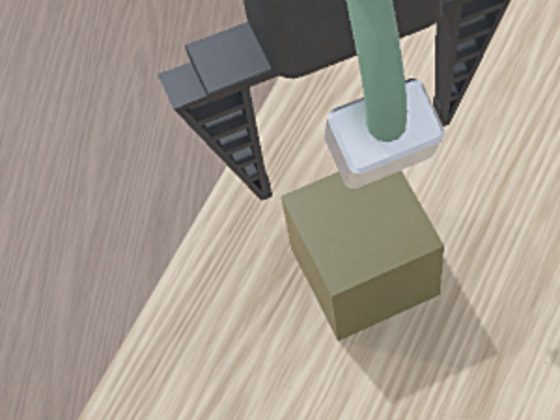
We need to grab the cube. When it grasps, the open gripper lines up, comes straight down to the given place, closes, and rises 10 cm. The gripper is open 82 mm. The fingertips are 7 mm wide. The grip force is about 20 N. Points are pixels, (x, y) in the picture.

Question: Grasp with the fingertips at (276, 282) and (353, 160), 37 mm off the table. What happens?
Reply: It slips out as the fingers close.
